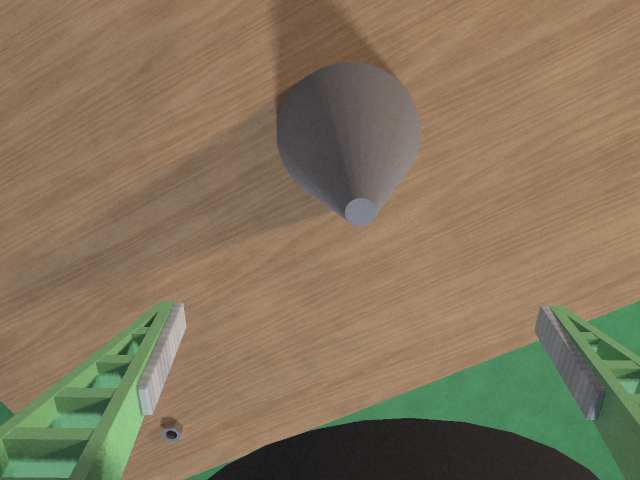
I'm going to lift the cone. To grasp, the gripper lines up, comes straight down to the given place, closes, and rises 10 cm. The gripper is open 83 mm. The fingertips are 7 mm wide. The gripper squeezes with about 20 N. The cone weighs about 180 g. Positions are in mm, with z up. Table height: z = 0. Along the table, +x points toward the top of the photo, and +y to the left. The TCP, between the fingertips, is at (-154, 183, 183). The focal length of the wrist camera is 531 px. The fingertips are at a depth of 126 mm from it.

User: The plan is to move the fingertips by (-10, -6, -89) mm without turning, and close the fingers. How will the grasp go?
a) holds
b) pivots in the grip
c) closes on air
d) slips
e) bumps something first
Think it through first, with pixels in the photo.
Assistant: Open fingertips: (254, 206) and (464, 208)
Their height above the table: 95 mm
Way in: clear.
The fingers overlap it by 9 mm from their tips.
Width at the pads: 16 mm
Once gripped, the pads press on it about 20° from head-on.
Weight: about 180 g
Center of mass: (351, 153), 1 mm horizontally from the middle of where it's gripped
The pads can hold that.
Answer: a

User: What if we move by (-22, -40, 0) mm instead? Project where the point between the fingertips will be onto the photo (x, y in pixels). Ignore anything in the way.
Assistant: (514, 389)
